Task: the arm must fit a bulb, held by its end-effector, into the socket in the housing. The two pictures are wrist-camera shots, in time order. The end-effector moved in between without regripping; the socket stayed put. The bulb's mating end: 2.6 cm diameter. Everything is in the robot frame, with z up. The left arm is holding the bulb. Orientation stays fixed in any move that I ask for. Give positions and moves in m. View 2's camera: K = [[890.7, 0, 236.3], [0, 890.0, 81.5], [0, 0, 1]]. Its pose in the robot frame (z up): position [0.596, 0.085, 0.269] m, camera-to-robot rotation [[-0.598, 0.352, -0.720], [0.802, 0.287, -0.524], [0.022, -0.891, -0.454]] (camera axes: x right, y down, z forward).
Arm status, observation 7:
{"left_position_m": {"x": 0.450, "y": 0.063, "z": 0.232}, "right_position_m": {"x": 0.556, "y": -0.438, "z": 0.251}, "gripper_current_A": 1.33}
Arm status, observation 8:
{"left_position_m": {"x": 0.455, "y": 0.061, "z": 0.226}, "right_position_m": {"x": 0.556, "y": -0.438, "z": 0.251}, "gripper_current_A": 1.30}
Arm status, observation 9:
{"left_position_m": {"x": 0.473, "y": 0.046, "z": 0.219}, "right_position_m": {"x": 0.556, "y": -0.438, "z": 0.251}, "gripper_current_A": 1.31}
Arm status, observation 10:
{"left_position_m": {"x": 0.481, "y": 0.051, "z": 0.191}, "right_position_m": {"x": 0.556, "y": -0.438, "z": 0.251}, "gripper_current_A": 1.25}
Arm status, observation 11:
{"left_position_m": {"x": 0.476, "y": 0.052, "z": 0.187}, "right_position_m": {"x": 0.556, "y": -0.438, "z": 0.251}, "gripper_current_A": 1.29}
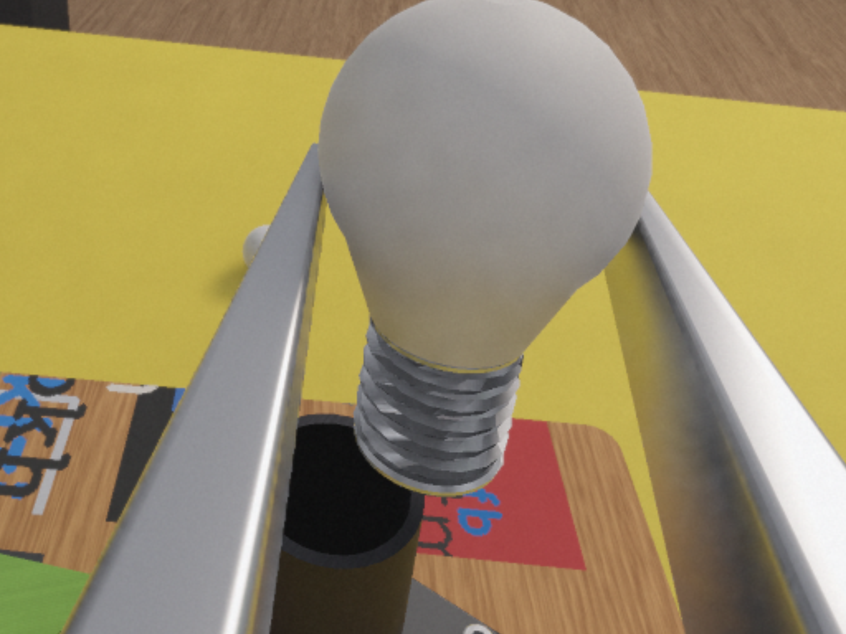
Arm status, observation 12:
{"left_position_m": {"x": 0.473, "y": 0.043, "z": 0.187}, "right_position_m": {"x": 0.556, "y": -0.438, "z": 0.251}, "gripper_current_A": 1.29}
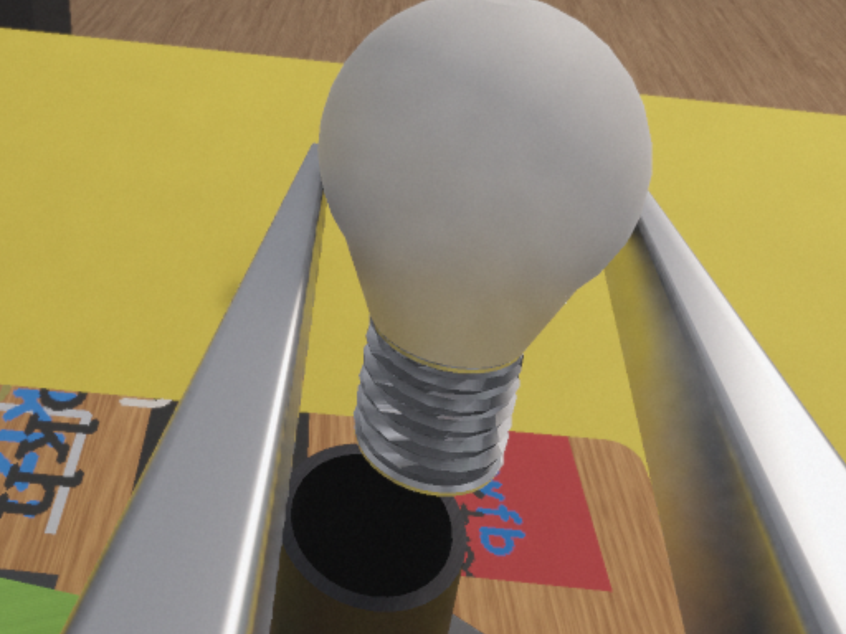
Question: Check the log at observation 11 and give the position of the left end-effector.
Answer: {"x": 0.476, "y": 0.052, "z": 0.187}

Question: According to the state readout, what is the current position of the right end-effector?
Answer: {"x": 0.556, "y": -0.438, "z": 0.251}

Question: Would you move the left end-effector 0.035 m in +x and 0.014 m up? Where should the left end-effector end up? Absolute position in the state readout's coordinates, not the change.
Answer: {"x": 0.508, "y": 0.043, "z": 0.201}
